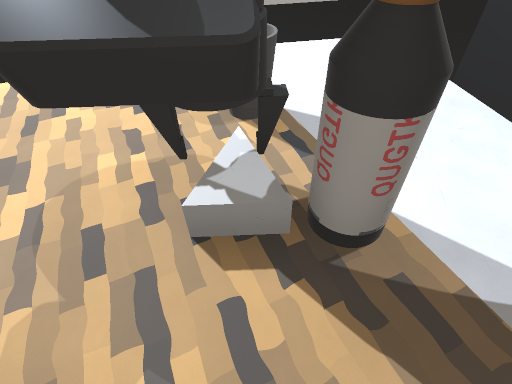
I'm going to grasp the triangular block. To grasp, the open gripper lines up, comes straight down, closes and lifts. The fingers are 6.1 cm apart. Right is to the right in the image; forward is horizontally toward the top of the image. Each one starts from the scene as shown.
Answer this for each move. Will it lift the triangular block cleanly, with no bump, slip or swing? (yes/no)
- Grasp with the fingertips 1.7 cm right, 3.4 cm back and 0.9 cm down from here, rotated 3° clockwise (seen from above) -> yes
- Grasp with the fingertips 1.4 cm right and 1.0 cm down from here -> yes
